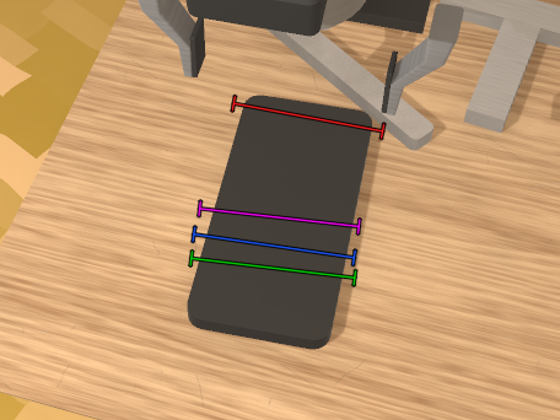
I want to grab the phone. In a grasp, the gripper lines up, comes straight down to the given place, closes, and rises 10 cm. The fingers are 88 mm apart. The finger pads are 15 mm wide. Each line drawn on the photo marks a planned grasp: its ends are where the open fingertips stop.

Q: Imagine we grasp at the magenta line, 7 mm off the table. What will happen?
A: It's held firmly, and lifts cleanly.
